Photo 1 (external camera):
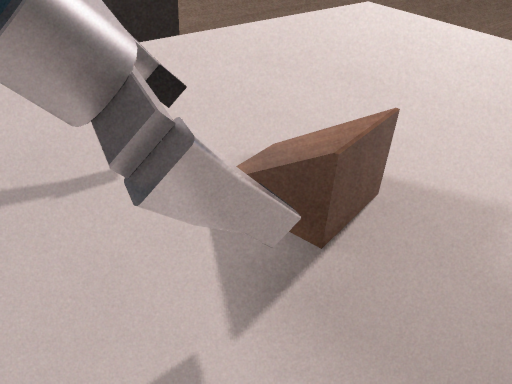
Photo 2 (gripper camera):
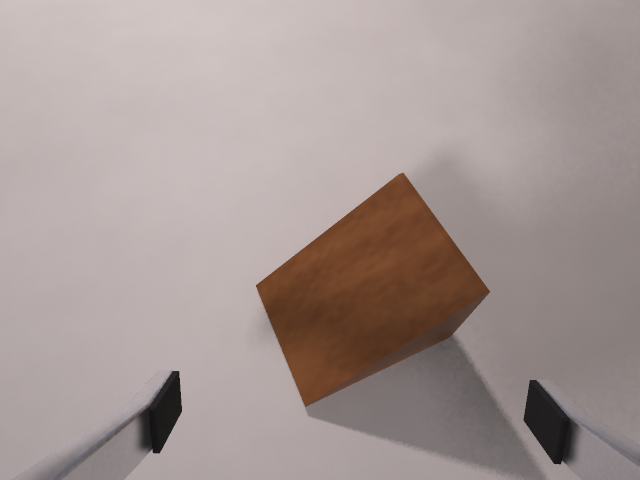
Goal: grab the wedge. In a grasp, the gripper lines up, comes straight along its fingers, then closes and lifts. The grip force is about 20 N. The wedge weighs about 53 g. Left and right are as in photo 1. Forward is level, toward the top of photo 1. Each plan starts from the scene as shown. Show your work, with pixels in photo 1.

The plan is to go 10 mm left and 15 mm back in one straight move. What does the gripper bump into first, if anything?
Path of the gripper's tip: [217, 147] to [190, 164]
Height above the table: 32 mm to 32 mm
Nothing is in the way.
Answer: Nothing

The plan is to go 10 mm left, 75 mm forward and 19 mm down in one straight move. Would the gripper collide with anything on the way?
Path of the gripper's tip: [217, 147] to [209, 111]
Height above the table: 32 mm to 12 mm
After 40 mm, a finger hits the wedge at [270, 168].
Answer: Yes.
